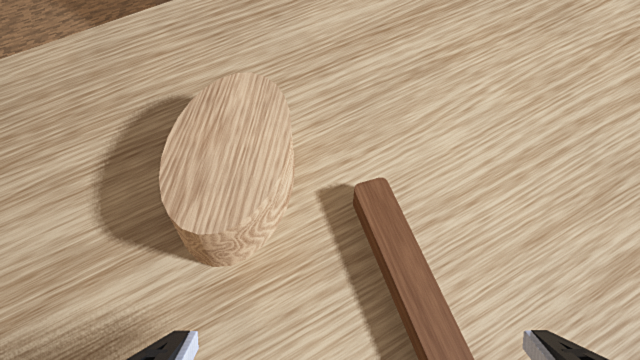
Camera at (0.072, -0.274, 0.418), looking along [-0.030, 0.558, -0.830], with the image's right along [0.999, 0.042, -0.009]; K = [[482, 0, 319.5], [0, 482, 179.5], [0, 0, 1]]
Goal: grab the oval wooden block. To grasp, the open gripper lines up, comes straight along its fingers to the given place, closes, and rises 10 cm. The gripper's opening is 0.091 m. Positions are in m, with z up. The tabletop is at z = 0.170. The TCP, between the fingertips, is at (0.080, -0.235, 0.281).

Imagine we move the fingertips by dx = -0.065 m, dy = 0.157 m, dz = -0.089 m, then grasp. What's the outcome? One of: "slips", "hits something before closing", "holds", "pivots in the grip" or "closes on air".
holds

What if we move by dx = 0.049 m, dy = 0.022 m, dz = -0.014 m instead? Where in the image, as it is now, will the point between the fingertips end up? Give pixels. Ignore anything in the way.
(508, 289)

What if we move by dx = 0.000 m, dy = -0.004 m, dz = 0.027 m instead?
(367, 322)

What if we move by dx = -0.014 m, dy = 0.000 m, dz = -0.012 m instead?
(310, 348)
